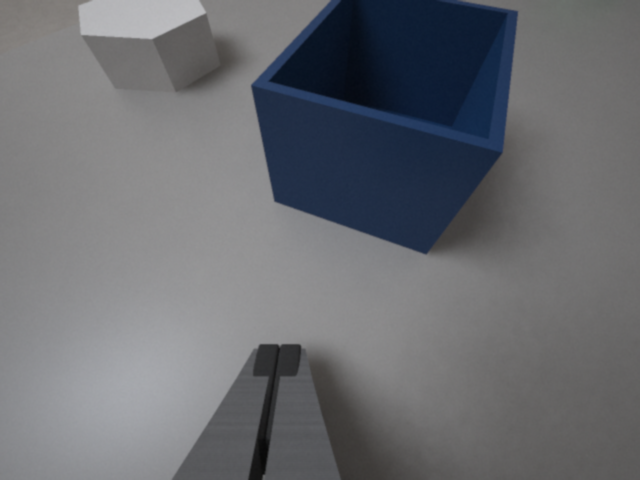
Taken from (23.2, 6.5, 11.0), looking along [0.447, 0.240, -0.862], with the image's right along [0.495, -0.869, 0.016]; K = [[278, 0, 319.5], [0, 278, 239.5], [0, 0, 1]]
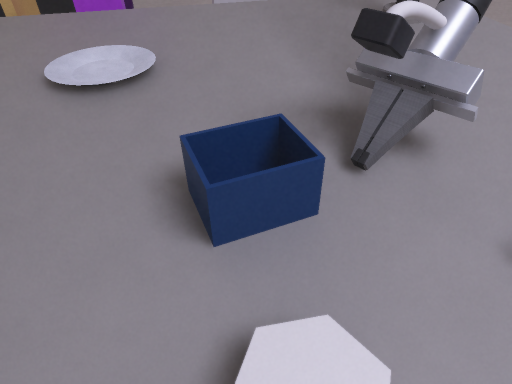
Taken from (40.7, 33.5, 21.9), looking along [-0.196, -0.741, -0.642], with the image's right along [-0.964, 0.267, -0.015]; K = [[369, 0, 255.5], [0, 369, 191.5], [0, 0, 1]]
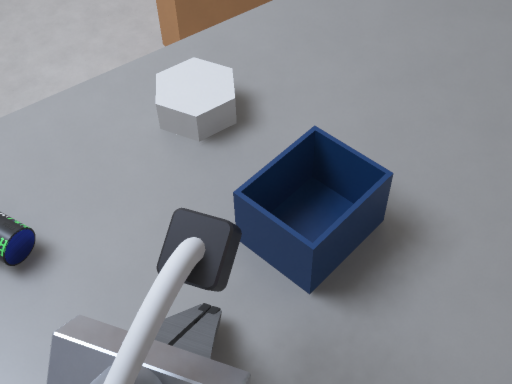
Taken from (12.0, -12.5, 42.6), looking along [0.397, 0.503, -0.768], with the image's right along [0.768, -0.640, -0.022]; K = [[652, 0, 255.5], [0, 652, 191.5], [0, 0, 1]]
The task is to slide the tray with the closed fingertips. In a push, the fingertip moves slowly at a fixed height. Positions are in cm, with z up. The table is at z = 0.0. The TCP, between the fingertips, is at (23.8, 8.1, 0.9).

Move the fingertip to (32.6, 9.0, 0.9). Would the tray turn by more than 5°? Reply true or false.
false
